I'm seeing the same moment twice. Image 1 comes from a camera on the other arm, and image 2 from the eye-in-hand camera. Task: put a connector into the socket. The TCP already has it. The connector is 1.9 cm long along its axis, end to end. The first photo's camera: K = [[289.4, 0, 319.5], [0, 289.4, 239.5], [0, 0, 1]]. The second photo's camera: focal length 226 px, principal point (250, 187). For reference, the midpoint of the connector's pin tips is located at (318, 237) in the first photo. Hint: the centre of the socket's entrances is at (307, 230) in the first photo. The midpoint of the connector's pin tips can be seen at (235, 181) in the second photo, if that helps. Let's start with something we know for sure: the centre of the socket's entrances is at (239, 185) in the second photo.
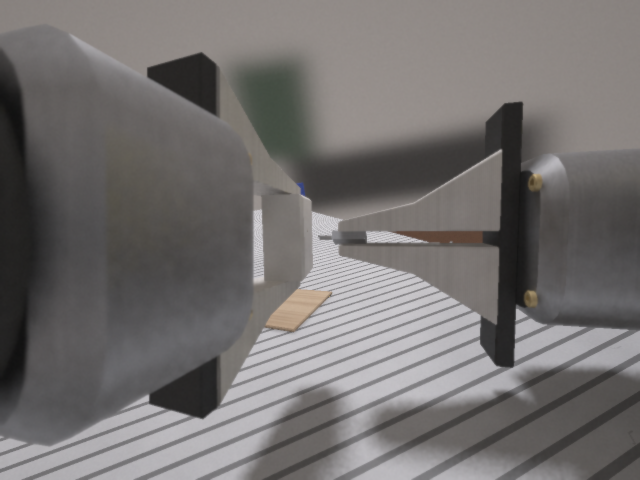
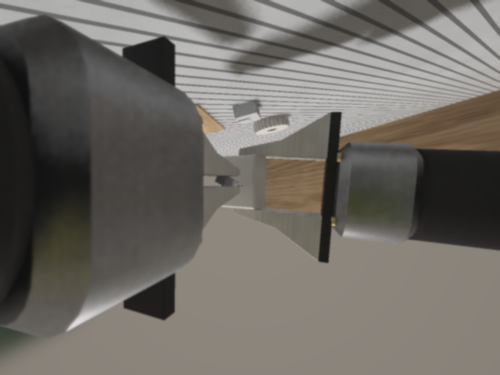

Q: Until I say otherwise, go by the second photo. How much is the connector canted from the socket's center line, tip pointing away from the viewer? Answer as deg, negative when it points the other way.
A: 9

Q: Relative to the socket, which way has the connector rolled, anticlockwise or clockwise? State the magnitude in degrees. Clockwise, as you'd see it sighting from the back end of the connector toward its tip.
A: Hard to tell from this view: probably between 68° clockwise and 15° clockwise. I'd look again from closer, or from another side.

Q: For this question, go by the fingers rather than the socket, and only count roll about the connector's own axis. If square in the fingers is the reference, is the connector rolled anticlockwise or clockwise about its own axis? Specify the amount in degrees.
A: Can't tell exactly from this view: probably between 46° clockwise and 6° anticlockwise. I'd look again from closer, or from another side.
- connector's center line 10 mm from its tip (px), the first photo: (342, 237)
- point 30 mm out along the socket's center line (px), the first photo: (381, 229)
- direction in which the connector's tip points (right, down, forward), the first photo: [-0.97, 0.00, 0.25]
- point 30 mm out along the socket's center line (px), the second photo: (208, 187)
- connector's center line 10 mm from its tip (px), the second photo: (228, 181)
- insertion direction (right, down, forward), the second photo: [0.49, -0.03, 0.87]
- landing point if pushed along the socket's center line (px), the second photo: (239, 181)
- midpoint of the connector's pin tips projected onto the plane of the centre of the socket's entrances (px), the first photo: (307, 237)
